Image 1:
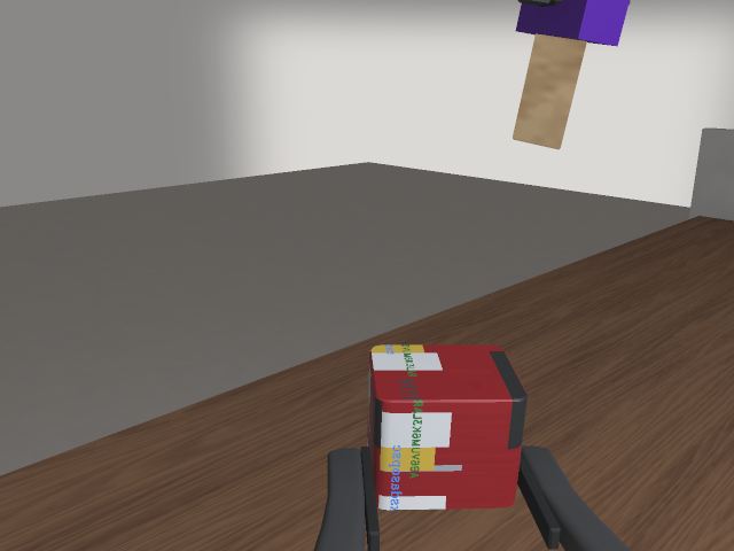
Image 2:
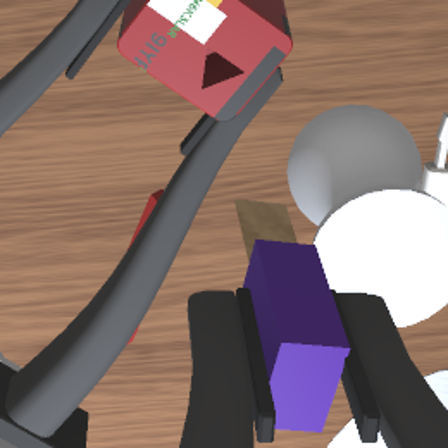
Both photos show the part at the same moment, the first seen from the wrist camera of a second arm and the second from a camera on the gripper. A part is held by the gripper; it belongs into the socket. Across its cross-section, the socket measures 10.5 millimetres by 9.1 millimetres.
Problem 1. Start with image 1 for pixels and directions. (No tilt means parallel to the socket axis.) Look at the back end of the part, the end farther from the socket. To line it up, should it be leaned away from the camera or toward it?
Toward it
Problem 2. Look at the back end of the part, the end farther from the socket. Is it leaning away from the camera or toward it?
Away
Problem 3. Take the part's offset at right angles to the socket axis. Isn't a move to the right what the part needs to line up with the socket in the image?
No
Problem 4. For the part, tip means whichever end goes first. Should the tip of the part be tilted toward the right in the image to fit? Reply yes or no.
yes
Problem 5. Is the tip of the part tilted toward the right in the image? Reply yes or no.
no
